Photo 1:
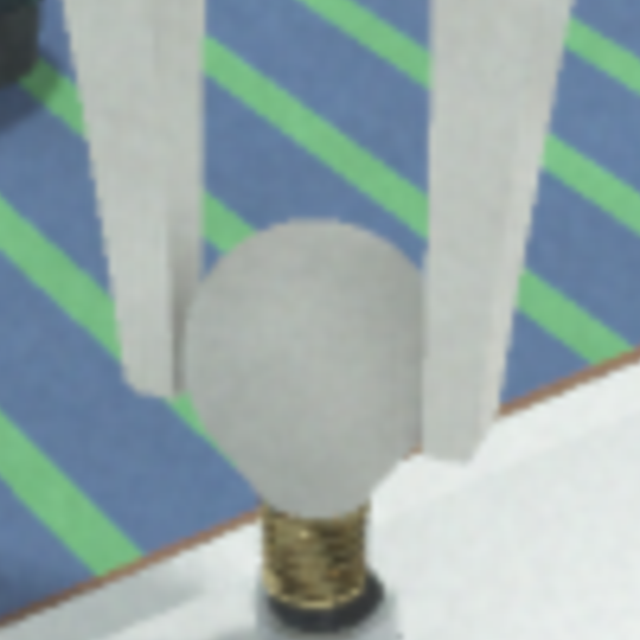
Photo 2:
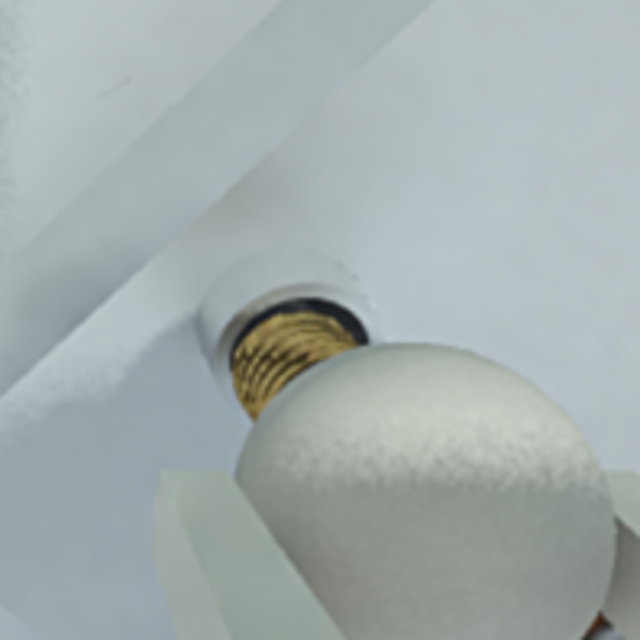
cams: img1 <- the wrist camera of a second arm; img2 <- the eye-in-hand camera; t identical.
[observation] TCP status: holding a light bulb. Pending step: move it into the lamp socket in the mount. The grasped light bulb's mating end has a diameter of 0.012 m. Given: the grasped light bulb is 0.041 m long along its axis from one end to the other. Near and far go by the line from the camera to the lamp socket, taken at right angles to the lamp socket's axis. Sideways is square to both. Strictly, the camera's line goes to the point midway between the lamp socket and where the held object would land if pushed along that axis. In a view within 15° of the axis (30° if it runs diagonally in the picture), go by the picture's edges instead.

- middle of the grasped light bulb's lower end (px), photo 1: [313, 578]
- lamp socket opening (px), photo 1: [325, 593]
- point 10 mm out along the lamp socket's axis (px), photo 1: [318, 524]
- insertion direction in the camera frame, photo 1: [0.01, 0.68, 0.73]
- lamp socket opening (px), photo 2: [299, 356]
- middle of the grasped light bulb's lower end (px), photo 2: [292, 368]
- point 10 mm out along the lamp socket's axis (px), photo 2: [331, 416]
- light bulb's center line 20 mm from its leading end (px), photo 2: [376, 470]
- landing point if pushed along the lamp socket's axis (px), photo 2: [286, 357]
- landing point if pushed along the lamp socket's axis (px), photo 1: [315, 591]

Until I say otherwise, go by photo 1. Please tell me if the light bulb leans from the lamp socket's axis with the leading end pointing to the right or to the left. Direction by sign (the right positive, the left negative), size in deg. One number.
-6

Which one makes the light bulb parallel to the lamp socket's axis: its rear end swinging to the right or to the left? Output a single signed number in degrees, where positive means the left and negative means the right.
6

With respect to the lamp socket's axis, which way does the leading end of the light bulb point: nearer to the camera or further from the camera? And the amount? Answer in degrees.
6° nearer

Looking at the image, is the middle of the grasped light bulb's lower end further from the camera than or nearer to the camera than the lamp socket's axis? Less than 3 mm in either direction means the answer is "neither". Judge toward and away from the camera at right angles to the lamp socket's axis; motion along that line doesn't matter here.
neither
